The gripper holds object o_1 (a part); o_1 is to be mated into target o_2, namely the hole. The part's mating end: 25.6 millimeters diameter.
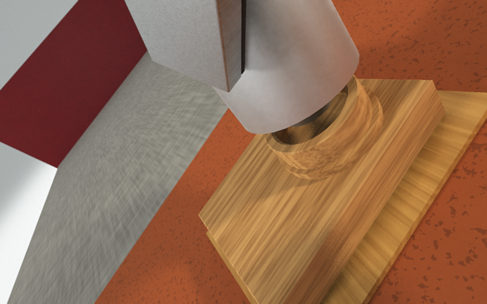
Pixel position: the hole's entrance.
x=305, y=108
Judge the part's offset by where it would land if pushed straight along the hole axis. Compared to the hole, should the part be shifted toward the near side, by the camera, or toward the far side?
Toward the far side, 3 mm.
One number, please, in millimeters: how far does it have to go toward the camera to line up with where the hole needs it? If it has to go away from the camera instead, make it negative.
-3 mm
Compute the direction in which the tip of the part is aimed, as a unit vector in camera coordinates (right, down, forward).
[0.60, 0.64, 0.48]
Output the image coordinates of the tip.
x=307, y=108
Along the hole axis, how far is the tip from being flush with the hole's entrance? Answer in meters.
0.001 m
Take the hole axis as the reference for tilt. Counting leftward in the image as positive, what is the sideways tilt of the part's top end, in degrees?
-6°
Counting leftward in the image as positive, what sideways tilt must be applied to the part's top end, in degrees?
6°
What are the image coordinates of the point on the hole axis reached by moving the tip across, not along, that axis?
x=303, y=106
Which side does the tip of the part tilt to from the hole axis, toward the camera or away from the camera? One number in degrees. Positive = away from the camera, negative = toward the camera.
-5
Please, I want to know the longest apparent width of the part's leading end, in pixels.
53 px
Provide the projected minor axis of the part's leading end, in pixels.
25 px
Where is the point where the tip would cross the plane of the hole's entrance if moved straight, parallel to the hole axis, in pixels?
x=309, y=110
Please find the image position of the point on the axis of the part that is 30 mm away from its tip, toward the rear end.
x=258, y=33
